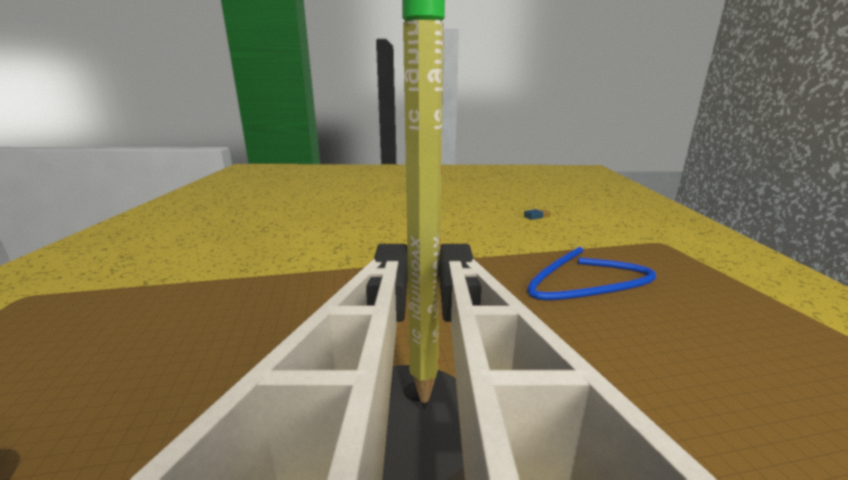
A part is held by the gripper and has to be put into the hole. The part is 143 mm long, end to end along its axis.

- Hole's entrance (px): (417, 391)
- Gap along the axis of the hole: 3 mm
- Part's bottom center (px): (424, 408)
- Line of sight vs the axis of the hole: 47 deg

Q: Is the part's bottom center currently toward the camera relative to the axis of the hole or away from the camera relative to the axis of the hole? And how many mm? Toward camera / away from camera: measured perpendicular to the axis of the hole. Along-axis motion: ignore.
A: Toward, 12 mm

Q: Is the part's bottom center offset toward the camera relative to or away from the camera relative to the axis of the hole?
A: Toward
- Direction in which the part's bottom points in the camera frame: [0.00, 0.93, 0.38]
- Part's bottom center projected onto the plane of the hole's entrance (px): (424, 413)
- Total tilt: 0 deg
